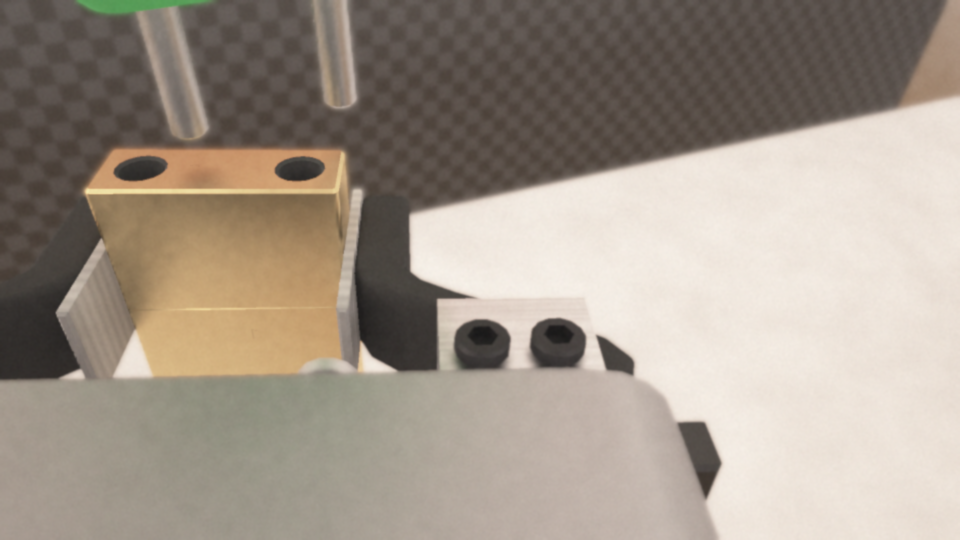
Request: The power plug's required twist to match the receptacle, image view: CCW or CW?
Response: CW
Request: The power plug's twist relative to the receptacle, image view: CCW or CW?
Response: CCW
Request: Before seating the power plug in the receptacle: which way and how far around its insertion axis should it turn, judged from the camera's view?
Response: clockwise 24°
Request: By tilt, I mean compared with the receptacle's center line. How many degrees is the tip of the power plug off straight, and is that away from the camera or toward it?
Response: 2°, away from the camera
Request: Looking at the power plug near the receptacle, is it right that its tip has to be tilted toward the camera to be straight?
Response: Yes
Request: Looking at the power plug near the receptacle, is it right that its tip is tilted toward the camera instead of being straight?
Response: No
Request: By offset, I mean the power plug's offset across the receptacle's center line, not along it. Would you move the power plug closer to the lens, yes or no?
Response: Yes
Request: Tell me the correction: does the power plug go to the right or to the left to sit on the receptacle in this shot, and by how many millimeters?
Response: To the left, 6.7 millimeters
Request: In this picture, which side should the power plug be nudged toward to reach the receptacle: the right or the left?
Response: It should be nudged toward the left.
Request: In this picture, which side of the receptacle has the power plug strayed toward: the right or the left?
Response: It has strayed toward the right.
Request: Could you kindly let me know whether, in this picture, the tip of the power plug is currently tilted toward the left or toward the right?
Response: The tip is tilted toward the right.
